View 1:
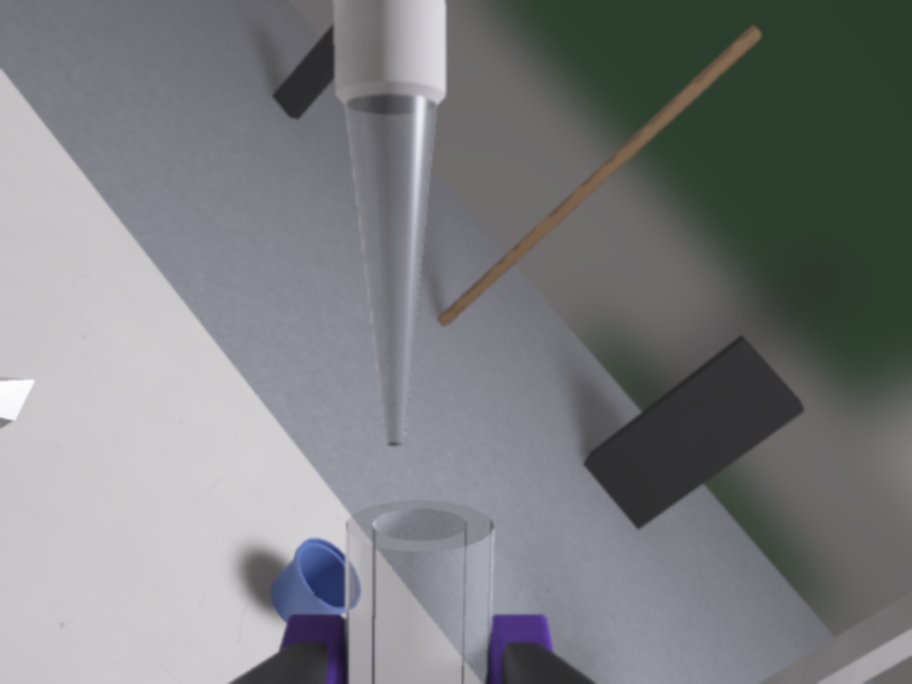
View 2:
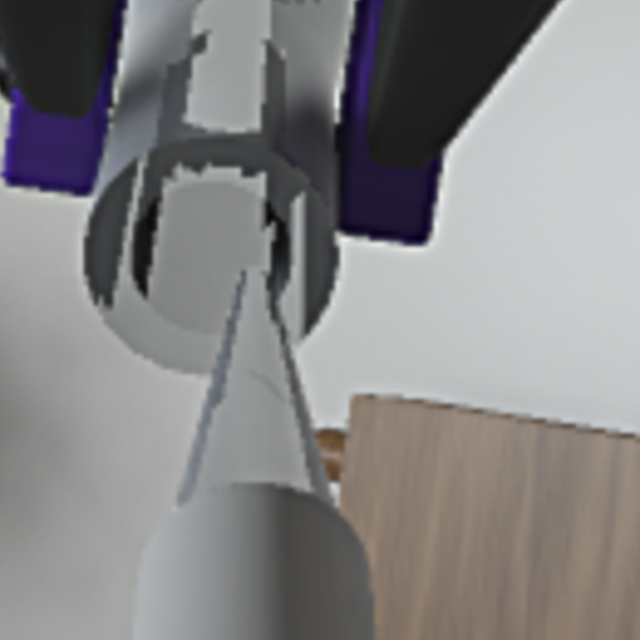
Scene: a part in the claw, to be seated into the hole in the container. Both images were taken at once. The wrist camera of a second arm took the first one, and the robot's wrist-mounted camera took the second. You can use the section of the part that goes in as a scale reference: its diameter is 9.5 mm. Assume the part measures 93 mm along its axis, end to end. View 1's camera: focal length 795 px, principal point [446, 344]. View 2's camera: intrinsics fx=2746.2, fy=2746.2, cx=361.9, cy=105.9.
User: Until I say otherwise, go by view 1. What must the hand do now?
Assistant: Swing the part's tail end 3° toward the camera, pivoting on its tip. Shift the part 3 mm right and 3 mm away from the camera. Then push it straight in.
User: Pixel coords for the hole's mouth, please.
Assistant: [419, 523]
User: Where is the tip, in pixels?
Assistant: [395, 444]
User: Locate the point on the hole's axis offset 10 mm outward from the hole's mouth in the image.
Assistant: [421, 436]
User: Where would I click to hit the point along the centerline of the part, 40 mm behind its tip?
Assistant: [390, 60]
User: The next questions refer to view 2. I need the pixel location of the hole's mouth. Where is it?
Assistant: [210, 258]
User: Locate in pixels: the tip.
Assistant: [255, 279]
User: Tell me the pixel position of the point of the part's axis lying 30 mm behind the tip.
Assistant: [255, 520]
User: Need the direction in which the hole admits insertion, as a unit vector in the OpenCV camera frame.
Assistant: [-0.02, -0.30, 0.95]
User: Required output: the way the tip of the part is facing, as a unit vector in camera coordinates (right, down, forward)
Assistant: [-0.03, -0.35, 0.94]
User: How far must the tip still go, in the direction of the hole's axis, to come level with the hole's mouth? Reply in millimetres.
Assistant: 10 mm
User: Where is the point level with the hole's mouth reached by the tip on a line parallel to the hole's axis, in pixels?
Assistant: [258, 225]
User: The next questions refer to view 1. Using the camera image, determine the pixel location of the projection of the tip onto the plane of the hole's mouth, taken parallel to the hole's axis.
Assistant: [394, 531]
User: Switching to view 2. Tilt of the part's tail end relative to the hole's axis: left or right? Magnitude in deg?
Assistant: right, 1°
